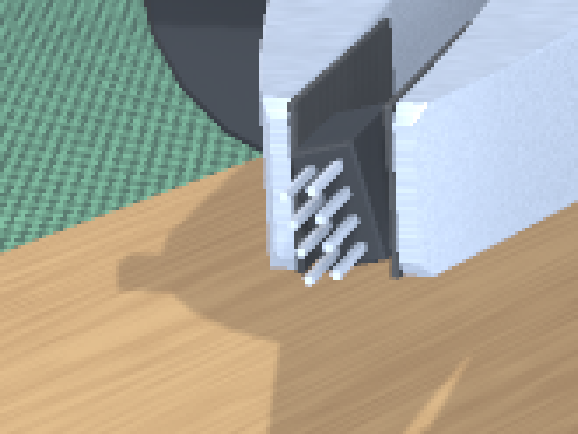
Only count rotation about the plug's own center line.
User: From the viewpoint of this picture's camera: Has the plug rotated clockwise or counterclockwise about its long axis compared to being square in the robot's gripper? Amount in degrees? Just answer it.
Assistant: 14 degrees counterclockwise
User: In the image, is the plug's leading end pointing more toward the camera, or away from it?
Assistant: toward
